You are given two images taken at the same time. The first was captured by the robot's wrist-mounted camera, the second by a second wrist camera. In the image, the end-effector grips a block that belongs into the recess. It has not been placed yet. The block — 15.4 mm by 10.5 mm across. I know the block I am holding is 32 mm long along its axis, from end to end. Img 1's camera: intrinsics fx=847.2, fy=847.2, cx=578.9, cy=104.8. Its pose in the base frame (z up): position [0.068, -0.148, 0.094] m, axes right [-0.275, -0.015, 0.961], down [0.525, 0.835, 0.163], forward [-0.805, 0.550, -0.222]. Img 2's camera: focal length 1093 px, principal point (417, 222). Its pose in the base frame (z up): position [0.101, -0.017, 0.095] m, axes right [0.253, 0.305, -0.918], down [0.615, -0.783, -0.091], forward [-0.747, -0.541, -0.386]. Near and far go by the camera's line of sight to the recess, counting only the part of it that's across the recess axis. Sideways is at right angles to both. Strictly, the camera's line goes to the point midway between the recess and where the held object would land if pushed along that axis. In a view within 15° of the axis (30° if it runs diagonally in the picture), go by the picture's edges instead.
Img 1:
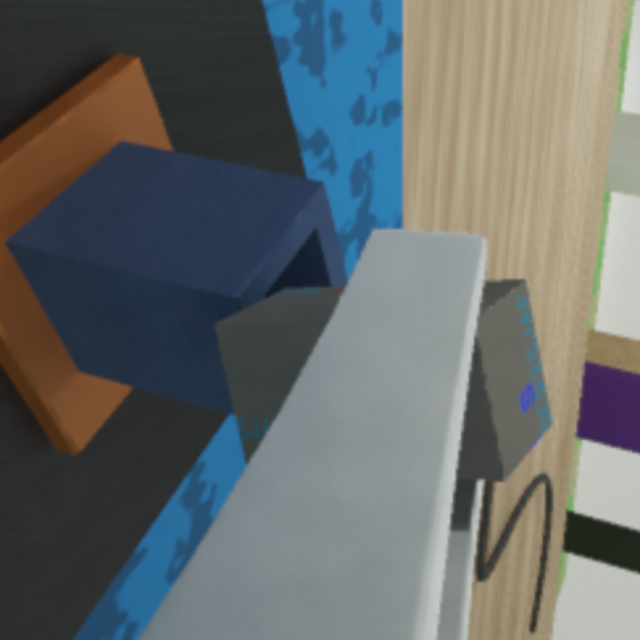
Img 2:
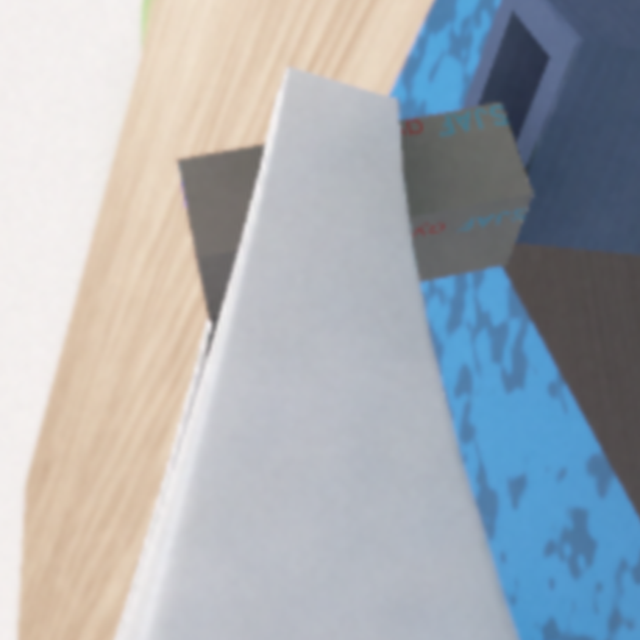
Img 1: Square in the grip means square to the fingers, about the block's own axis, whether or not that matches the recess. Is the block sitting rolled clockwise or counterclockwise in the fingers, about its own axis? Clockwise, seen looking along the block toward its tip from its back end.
Clockwise
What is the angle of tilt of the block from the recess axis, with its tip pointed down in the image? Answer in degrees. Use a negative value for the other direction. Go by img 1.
+11
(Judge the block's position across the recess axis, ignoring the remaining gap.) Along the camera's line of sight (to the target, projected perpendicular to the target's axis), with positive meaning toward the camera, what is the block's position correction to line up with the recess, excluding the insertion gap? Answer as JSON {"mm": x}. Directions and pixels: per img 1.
{"mm": -9.8}
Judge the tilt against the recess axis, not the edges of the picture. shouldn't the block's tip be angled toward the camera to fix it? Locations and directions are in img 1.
yes
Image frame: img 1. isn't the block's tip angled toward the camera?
no
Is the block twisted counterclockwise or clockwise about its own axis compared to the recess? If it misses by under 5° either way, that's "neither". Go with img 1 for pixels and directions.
Clockwise
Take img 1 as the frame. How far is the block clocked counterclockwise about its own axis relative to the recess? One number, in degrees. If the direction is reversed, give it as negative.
-26
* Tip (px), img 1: (265, 372)
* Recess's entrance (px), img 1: (304, 305)
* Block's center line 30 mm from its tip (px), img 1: (501, 375)
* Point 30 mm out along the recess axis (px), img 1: (532, 360)
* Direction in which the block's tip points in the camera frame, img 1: [-0.91, 0.12, 0.41]
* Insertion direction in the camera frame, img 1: [-0.96, -0.16, 0.22]
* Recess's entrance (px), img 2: (505, 100)
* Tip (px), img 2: (504, 186)
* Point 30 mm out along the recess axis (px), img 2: (237, 59)
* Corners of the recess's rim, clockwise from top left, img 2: (512, 9), (550, 57), (497, 191), (465, 137)
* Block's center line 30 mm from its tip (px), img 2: (210, 242)
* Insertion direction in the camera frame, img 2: [0.92, 0.09, 0.39]
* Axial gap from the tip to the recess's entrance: 3.2 mm
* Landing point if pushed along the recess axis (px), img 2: (532, 189)
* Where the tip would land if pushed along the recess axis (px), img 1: (240, 365)
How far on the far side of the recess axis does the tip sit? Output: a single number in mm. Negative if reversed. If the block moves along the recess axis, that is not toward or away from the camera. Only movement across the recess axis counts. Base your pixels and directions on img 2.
-9.1
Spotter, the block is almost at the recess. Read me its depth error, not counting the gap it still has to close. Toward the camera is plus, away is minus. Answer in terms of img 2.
+9.1 mm
